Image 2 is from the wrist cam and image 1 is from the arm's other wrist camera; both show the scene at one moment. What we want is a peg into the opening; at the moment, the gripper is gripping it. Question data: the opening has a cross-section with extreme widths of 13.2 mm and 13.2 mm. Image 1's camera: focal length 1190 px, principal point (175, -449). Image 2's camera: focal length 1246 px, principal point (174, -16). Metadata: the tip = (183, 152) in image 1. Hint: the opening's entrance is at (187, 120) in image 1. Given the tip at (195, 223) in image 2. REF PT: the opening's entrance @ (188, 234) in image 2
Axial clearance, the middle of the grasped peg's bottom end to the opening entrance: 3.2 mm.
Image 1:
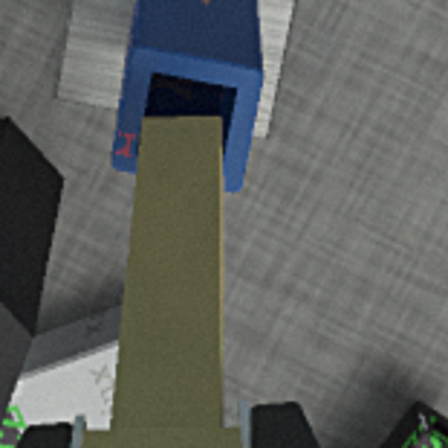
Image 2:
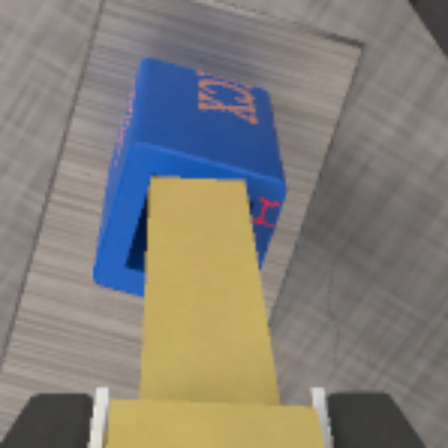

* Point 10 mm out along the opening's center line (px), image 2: (188, 272)
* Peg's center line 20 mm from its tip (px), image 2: (198, 297)
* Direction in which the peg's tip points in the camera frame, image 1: [0.04, -0.15, 0.99]
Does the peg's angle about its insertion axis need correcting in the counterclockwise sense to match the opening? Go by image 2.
No.
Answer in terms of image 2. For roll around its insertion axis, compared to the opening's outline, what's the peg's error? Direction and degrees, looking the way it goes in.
Counterclockwise 13.5°
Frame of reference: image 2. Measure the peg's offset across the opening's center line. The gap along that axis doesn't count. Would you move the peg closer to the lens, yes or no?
No
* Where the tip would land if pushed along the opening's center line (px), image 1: (183, 140)
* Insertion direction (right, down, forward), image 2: [0.01, -0.26, 0.97]
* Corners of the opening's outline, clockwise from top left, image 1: (152, 71), (238, 88), (221, 169), (136, 152)
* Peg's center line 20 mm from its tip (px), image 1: (178, 250)
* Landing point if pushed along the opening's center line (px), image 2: (195, 212)
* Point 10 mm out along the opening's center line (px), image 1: (185, 160)
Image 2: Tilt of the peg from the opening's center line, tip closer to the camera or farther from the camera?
Farther
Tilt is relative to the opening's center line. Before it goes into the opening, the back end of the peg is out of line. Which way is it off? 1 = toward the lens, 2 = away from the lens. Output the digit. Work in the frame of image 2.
1
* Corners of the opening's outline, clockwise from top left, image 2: (152, 173), (254, 201), (224, 293), (124, 267)
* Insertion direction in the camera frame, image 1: [0.03, -0.10, 0.99]
